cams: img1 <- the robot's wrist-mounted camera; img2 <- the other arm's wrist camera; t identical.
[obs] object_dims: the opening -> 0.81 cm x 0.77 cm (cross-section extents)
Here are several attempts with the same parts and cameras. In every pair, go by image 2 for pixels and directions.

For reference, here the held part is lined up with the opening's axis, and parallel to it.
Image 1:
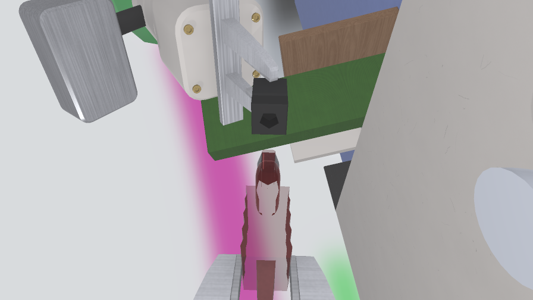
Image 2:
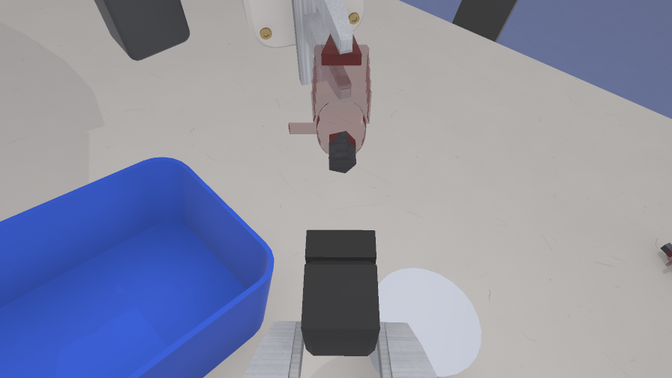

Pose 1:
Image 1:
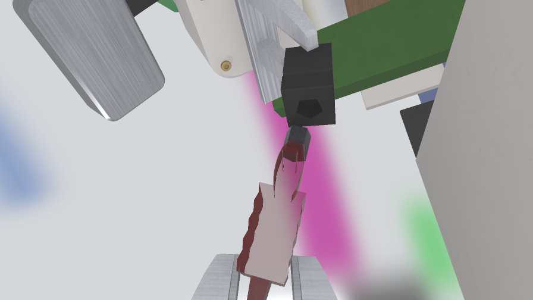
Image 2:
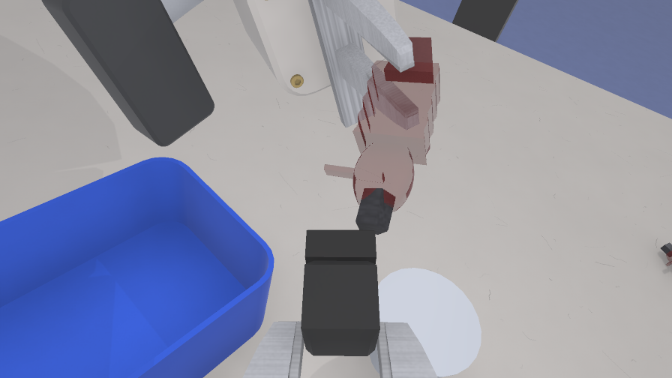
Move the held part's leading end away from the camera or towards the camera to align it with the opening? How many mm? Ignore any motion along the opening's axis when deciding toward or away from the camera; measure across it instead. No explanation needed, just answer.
3.4 mm away

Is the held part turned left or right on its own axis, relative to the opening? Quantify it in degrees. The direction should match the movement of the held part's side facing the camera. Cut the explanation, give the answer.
11° left

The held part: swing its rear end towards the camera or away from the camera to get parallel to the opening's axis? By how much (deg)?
12° away

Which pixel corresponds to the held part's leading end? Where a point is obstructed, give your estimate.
[370, 228]

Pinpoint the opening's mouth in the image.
[340, 244]

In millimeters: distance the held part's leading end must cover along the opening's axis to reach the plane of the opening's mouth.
2.3 mm

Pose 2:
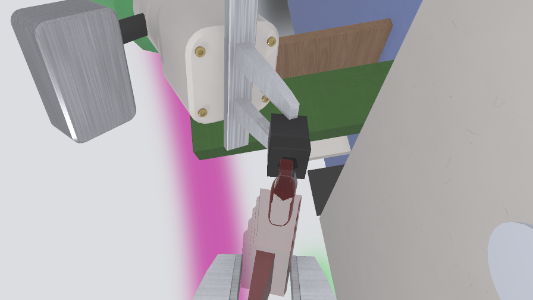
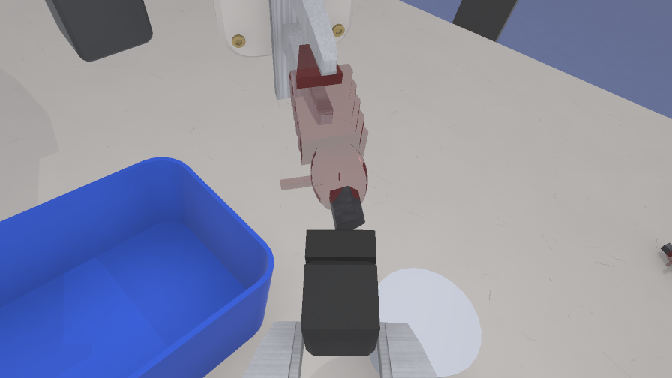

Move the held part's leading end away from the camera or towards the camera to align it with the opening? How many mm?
0.1 mm away

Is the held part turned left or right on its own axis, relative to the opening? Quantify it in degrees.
2° right

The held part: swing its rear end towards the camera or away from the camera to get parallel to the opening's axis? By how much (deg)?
11° away

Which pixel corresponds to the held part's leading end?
[349, 225]

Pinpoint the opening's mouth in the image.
[340, 244]

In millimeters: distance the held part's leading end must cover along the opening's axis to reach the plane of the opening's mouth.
5.2 mm
